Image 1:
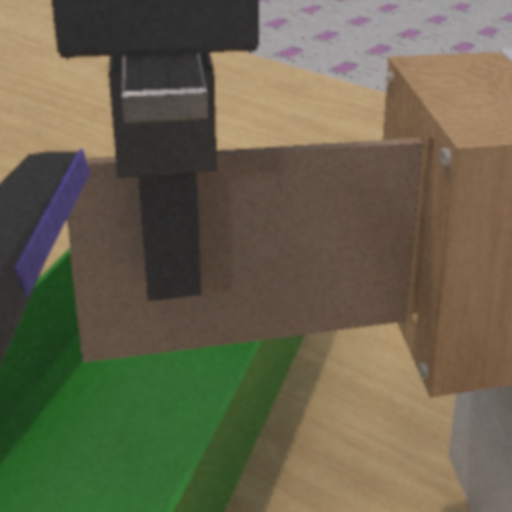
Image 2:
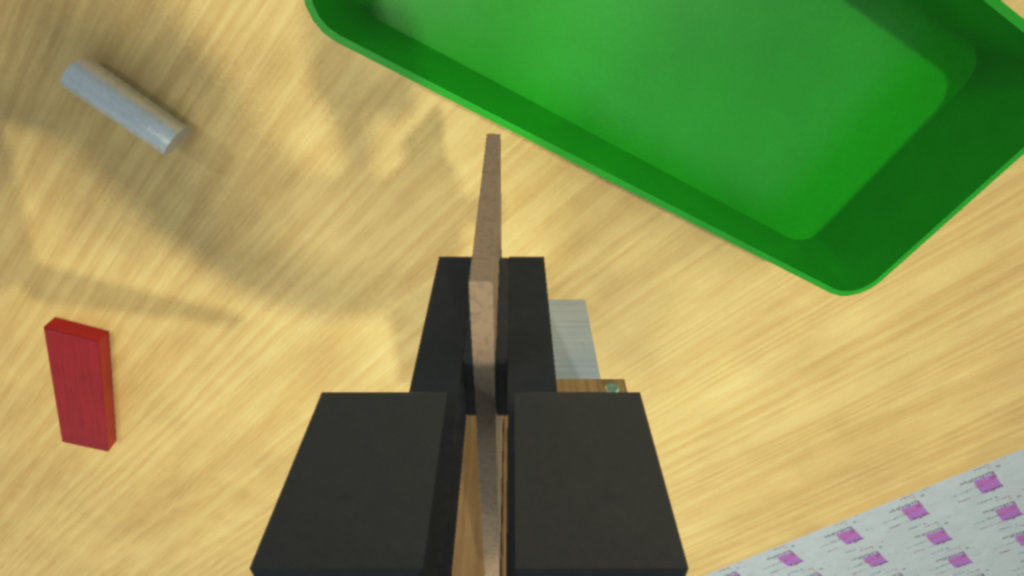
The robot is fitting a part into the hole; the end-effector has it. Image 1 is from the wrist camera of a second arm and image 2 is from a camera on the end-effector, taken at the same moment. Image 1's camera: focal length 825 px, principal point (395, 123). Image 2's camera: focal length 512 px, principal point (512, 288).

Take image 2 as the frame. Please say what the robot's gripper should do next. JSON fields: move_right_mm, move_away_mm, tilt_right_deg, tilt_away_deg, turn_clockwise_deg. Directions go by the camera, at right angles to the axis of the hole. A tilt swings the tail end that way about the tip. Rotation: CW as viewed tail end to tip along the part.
{"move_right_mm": 0.0, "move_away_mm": -0.1, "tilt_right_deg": 0, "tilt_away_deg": 0, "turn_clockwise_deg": 0}
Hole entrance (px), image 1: (422, 232)
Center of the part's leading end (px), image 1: (412, 234)
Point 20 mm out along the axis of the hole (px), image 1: (354, 239)
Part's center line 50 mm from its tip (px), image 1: (235, 250)
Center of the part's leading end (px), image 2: (495, 483)
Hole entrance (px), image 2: (496, 490)
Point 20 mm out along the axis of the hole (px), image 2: (494, 445)
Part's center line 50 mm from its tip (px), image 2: (492, 354)
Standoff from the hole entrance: 2.9 mm
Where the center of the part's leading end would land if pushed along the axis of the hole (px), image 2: (496, 489)
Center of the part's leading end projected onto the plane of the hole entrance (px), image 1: (421, 233)
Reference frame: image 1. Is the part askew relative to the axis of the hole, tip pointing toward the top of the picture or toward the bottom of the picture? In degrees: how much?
0°
